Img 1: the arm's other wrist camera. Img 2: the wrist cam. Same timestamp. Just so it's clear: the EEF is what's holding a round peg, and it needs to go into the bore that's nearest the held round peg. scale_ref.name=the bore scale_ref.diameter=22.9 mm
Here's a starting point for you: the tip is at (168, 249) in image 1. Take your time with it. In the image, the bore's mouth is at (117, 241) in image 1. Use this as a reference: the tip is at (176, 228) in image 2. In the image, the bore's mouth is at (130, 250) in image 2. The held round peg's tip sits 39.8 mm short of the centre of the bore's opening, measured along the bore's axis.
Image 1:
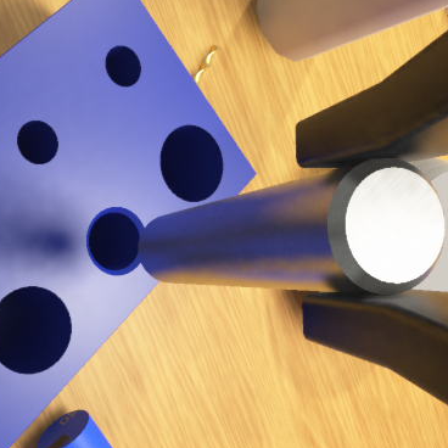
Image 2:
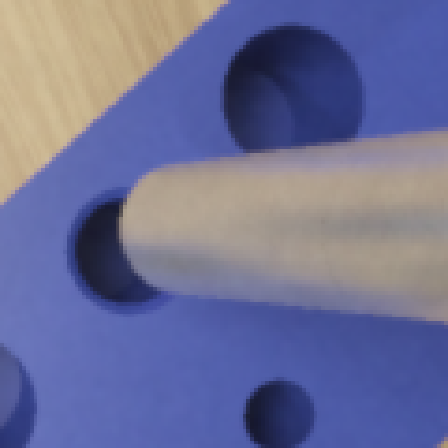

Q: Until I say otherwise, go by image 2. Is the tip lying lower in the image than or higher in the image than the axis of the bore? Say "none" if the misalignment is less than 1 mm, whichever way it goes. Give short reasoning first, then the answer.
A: Tip at (176, 228), bore at (130, 250)
Gap along the axis ≈ 39.8 mm
Pushed straight in, it lands at (139, 233)
Its miss has a component of 17.2 px up in the image
Scale that way ≈ 4.78 px/mm
Offset = 17.2 / 4.78 = 3.6 mm
Answer: higher

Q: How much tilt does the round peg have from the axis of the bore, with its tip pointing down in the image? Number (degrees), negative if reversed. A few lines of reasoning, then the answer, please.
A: Tip at (176, 228)
50 mm back along its center line: (330, 226)
If it were straight, that would be at (249, 218)
The difference has a component of 7.2 px down in the image
At about 7.39 px/mm, that's 7.2 / 7.39 = 1.0 mm
Its rear end leans asin(1.0 / 50) = 1° that way, so its tip points up in the image
Answer: -1

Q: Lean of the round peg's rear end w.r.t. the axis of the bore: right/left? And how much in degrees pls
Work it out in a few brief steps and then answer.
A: Tip at (176, 228)
50 mm back along its center line: (330, 226)
If it were straight, that would be at (249, 218)
The difference has a component of 85.0 px right
At about 7.09 px/mm, that's 85.0 / 7.09 = 12.0 mm
Its rear end leans asin(12.0 / 50) = 14° that way, so its tip points left
Answer: 14° right

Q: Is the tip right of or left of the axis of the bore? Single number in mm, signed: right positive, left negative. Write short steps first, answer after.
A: Tip at (176, 228), bore at (130, 250)
Gap along the axis ≈ 39.8 mm
Pushed straight in, it lands at (139, 233)
Its miss has a component of 9.1 px right
Scale that way ≈ 4.72 px/mm
Offset = 9.1 / 4.72 = 1.9 mm
Answer: 1.9
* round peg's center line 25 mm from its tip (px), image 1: (196, 246)
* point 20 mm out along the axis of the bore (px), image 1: (143, 239)
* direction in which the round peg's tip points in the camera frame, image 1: [-0.26, 0.00, 0.97]
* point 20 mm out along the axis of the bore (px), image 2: (146, 250)
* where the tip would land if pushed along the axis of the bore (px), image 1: (113, 250)
